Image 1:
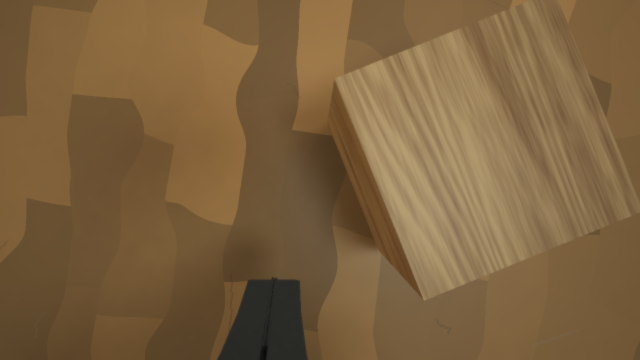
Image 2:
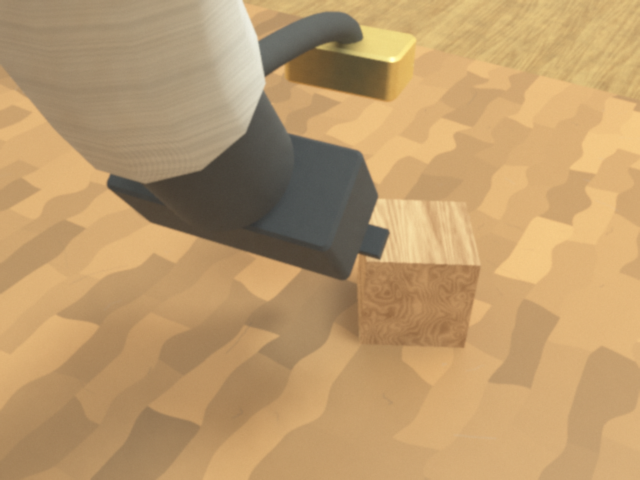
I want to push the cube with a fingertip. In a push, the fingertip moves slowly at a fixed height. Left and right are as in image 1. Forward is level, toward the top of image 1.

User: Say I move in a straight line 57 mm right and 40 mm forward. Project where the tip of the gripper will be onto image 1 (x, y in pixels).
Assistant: [470, 149]

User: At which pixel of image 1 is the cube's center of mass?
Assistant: [443, 154]

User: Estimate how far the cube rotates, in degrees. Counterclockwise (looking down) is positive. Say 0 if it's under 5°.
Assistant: 0
